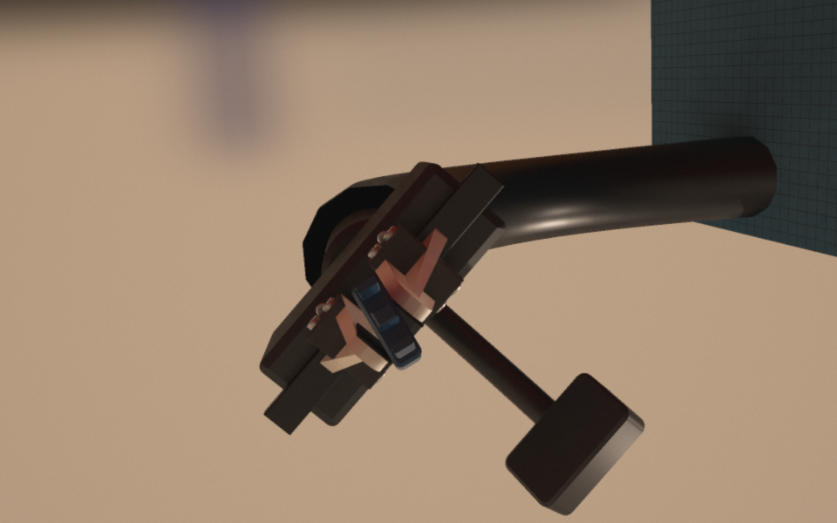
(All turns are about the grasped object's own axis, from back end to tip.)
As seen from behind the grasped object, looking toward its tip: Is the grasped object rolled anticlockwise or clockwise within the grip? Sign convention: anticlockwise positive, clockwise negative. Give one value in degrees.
17
